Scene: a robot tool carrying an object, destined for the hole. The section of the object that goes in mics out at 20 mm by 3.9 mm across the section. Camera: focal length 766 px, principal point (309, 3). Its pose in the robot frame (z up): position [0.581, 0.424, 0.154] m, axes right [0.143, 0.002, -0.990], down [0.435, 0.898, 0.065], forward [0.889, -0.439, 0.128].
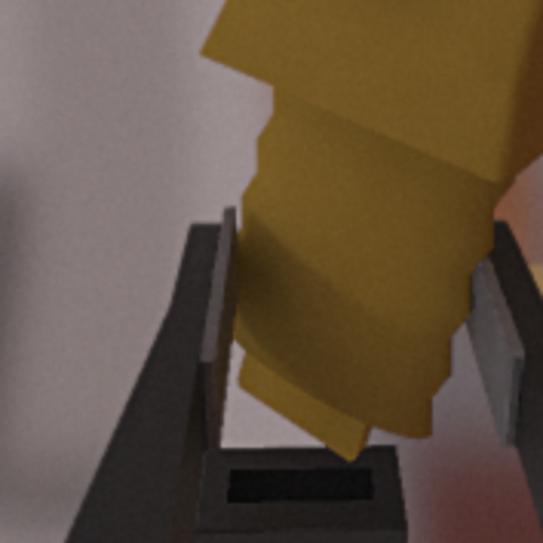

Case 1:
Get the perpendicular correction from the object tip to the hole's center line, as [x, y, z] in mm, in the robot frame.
[0.0, 0.0, -0.2]

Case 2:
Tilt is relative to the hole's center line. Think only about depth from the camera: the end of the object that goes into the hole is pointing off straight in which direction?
Toward the camera

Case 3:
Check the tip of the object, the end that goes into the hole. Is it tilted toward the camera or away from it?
Toward the camera

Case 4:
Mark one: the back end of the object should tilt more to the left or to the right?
left

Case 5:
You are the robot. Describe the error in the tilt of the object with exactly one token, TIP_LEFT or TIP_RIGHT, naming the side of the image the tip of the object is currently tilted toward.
TIP_LEFT

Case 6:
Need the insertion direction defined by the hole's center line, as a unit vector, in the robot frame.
[0.69, 0.72, 0.10]

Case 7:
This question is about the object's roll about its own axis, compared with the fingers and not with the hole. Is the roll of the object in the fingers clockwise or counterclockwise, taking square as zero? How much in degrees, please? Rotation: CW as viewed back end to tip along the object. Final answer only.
Clockwise, 31°

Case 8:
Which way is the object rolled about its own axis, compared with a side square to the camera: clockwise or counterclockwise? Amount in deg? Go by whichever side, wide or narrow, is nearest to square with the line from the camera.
Clockwise, 20°

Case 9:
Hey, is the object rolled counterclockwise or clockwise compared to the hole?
Clockwise

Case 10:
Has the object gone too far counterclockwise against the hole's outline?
No

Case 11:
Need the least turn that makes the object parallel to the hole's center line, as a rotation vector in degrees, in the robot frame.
[-10, 11, -11]
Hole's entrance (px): (300, 484)
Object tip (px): (298, 416)
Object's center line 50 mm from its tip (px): (397, 87)
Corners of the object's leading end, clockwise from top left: (238, 387), (252, 376), (362, 447), (350, 462)
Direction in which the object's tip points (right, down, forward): [-0.26, 0.95, 0.14]
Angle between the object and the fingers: 99°
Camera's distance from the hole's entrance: 13.3 cm
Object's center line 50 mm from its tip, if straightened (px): (294, 96)
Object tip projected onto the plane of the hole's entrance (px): (299, 484)
